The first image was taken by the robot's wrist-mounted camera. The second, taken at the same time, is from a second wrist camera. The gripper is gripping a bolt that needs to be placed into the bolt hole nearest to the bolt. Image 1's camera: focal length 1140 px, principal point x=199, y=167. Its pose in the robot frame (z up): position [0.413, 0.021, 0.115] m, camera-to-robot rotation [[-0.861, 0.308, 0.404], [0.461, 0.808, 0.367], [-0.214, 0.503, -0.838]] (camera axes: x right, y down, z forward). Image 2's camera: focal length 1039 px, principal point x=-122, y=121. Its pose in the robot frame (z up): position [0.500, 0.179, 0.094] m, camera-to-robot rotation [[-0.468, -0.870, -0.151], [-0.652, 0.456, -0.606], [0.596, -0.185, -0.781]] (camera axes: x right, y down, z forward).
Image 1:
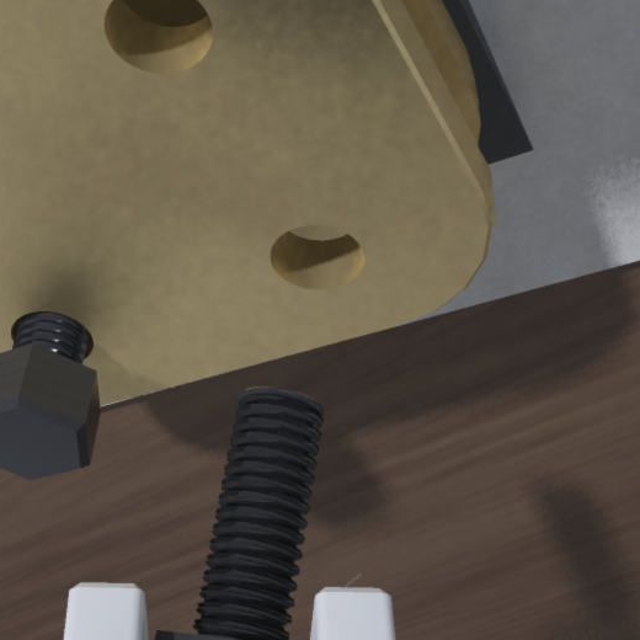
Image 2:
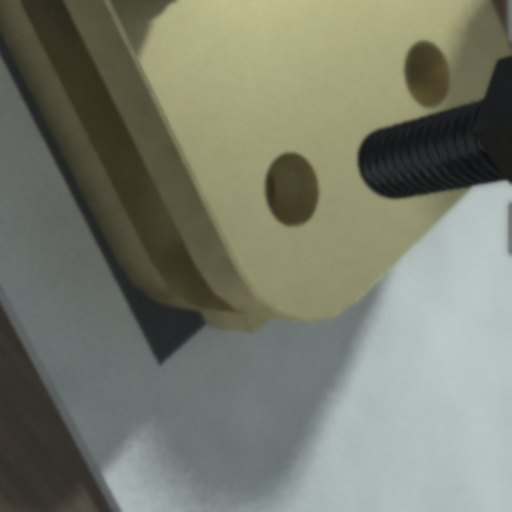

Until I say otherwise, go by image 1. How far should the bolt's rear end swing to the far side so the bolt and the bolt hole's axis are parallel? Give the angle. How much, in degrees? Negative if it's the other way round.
-16
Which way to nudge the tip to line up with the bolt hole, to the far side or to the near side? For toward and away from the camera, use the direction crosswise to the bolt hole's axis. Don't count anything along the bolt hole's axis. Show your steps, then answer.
Image 1: tip at x=282, y=402, bolt hole at x=316, y=258
Image 2: tip at x=388, y=163, bolt hole at x=292, y=189
Let g be the gap along the axis, d the offset away from image 1's camera, and s the offset to the right in image 1
s ≈ -2.5 mm
In image 1 it looks 12.9 mm out along the axis: 0.73 g + 0.69 d + 0.01 s = 12.9
In image 2 it looks 9.7 mm out along the axis: 0.74 g - 0.67 d + 0.01 s = 9.7
Solving: g = 15.4 mm, d = 2.5 mm
Answer: Near side
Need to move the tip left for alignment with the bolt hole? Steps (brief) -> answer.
Tip at x=282, y=402, bolt hole at x=316, y=258
Gap along the axis ≈ 15.4 mm
Pushed straight in, it lands at x=290, y=274
Its miss has a component of 25.6 px left
Scale that way ≈ 10.26 px/mm
Offset = 25.6 / 10.26 = 2.5 mm
Answer: No
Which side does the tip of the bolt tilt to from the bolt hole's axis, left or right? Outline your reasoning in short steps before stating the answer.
Tip at x=282, y=402
10 mm back along its center line: x=262, y=514
If it were straight, that would be at x=275, y=502
The difference has a component of 13.3 px left
At about 12.04 px/mm, that's 13.3 / 12.04 = 1.1 mm
Its rear end leans asin(1.1 / 10) = 6° that way, so its tip points right
Answer: Right
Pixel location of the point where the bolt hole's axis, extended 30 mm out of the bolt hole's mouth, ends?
x=304, y=539
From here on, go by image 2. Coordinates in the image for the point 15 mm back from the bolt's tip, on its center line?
x=492, y=140
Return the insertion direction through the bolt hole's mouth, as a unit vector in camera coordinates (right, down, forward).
[-0.44, 0.08, 0.90]
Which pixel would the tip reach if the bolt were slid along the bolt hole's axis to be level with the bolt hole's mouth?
x=275, y=169
